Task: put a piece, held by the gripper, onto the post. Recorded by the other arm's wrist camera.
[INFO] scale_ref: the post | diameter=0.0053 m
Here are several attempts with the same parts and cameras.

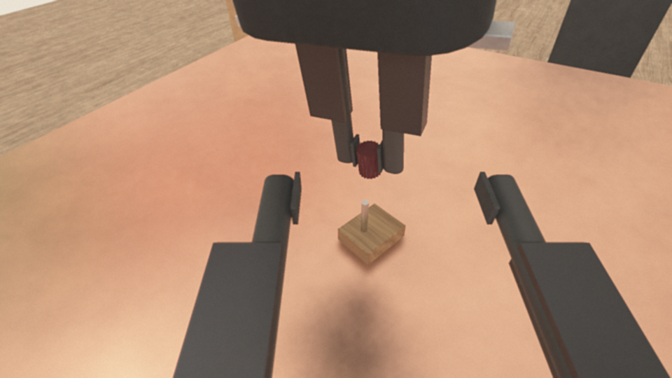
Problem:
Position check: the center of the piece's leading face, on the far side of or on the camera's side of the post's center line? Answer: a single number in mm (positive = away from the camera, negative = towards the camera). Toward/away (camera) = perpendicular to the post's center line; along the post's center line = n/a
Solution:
-1
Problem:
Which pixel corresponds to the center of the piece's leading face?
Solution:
[370, 171]
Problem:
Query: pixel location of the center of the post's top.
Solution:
[365, 202]

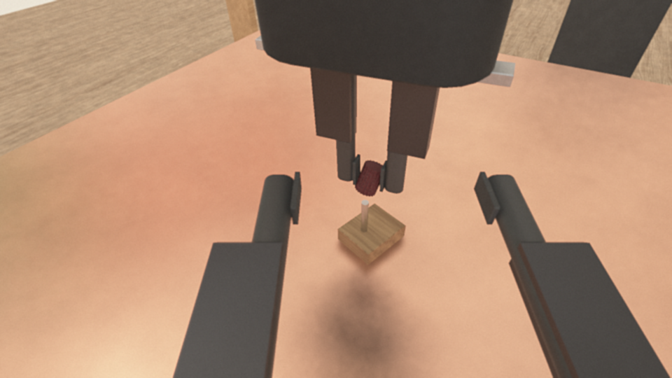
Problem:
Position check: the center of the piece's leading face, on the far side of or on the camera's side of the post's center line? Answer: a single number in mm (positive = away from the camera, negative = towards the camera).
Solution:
-1
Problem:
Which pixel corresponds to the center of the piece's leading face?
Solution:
[365, 190]
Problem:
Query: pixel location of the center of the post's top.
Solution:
[365, 202]

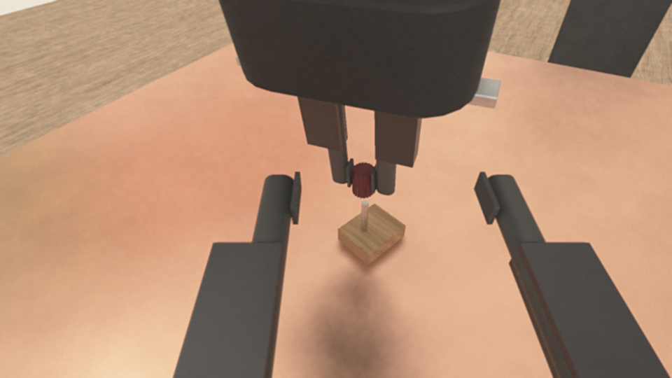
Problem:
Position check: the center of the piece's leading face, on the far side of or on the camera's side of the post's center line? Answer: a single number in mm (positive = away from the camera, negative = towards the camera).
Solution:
+1
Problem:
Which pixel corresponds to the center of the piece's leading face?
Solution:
[363, 191]
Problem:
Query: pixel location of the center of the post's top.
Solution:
[365, 202]

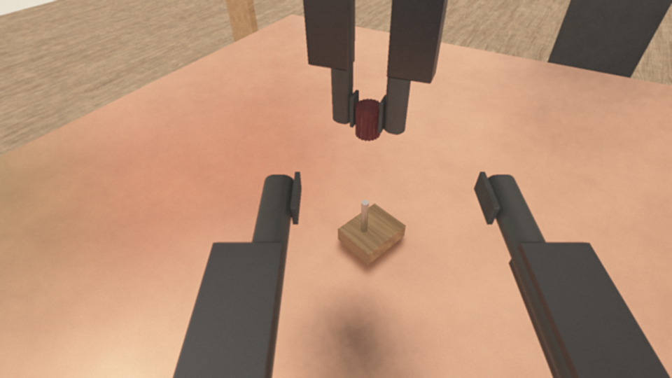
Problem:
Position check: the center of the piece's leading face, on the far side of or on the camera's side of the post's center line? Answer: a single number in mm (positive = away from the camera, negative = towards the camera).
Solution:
0
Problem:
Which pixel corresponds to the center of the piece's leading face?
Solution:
[367, 134]
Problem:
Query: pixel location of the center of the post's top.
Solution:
[365, 202]

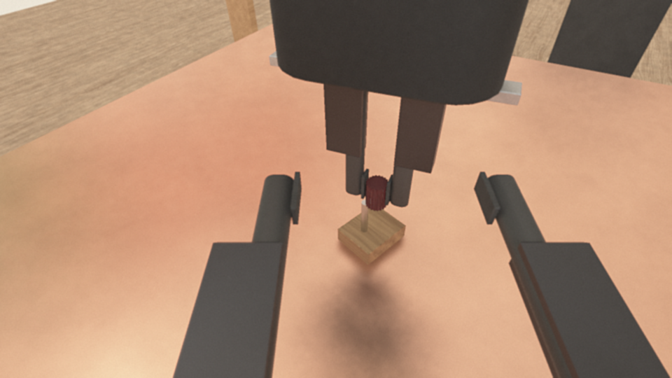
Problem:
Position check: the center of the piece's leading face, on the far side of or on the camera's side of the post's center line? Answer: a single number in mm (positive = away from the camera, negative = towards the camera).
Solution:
-3
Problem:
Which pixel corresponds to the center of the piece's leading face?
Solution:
[376, 203]
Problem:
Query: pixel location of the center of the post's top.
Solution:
[365, 202]

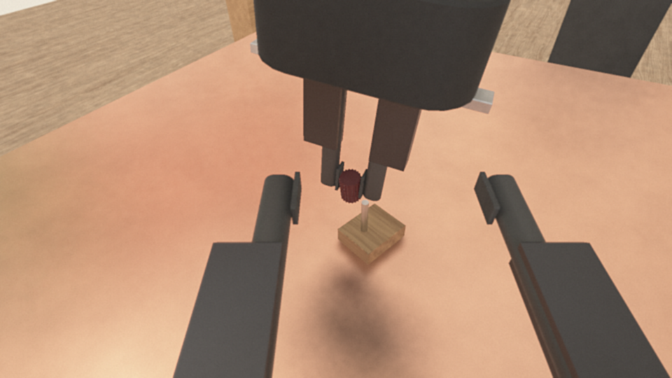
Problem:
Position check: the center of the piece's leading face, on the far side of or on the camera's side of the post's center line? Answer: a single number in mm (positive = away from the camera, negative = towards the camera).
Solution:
+3
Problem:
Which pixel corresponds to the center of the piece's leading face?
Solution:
[351, 194]
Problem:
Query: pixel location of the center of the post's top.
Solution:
[365, 202]

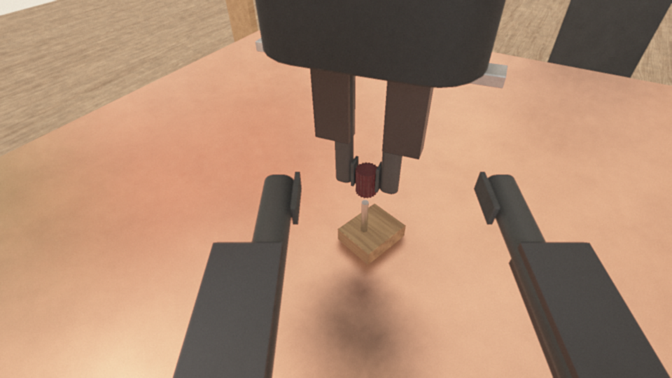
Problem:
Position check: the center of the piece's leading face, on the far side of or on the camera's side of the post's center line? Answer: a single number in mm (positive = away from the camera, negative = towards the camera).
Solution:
+2
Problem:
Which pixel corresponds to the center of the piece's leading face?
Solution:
[366, 190]
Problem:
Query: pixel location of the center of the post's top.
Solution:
[365, 202]

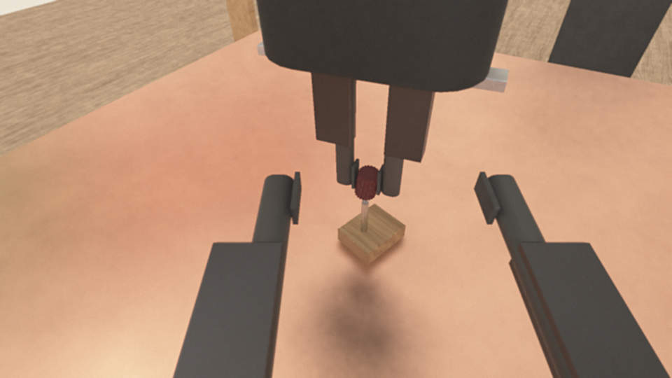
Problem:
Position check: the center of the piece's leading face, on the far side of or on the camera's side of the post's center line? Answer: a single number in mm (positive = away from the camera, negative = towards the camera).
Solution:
+1
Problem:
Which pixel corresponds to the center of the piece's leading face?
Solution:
[365, 192]
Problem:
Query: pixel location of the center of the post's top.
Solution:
[365, 202]
